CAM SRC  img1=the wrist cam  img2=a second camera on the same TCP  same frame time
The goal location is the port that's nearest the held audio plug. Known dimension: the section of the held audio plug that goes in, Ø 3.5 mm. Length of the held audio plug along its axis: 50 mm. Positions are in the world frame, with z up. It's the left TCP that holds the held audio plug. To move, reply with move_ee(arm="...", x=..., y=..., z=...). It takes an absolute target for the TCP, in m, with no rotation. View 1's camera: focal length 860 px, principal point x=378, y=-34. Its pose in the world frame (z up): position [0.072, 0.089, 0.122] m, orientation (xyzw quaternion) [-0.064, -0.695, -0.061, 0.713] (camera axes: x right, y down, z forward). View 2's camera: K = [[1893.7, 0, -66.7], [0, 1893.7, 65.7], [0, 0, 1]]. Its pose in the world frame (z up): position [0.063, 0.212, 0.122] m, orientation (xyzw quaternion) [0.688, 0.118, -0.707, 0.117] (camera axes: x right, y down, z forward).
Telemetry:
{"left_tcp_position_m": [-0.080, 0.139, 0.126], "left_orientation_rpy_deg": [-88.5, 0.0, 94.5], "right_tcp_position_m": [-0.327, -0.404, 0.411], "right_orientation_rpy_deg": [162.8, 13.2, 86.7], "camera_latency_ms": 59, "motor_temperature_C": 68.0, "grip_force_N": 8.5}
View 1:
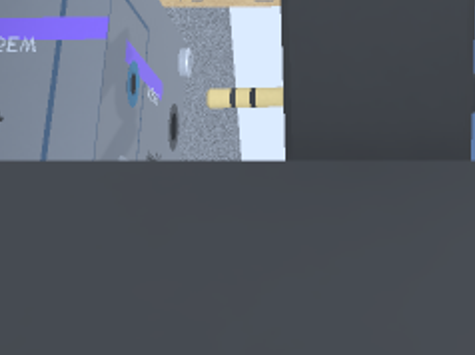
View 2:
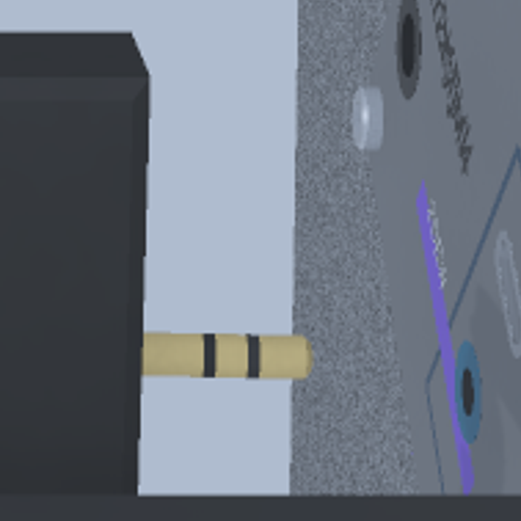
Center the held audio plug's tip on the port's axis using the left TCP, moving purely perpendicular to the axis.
move_ee(arm="left", x=-0.080, y=0.136, z=0.126)
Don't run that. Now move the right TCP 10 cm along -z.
move_ee(arm="right", x=-0.327, y=-0.404, z=0.311)
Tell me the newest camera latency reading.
59 ms
